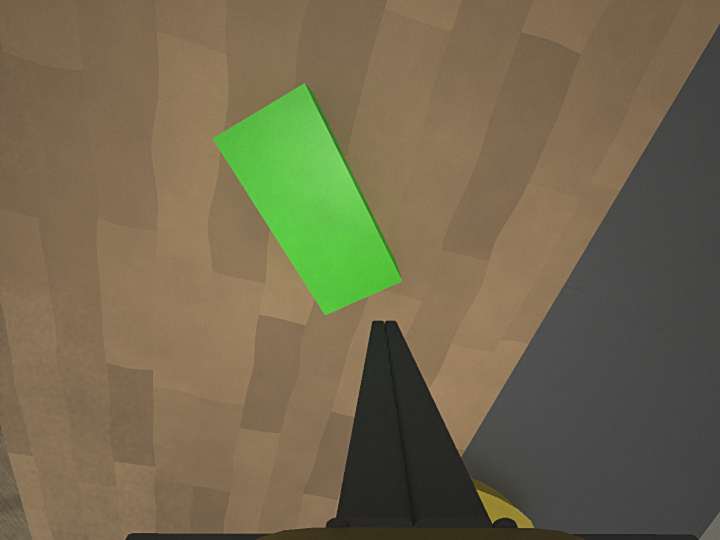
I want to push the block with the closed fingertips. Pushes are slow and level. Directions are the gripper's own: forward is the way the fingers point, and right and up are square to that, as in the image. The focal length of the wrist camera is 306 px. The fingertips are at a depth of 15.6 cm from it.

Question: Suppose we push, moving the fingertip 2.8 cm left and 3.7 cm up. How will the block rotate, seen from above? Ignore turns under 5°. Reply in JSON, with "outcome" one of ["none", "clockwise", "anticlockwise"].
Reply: {"outcome": "clockwise"}

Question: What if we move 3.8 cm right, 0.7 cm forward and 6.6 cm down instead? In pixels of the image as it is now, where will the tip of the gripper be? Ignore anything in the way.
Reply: (439, 411)

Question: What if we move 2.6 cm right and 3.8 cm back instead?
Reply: (456, 384)
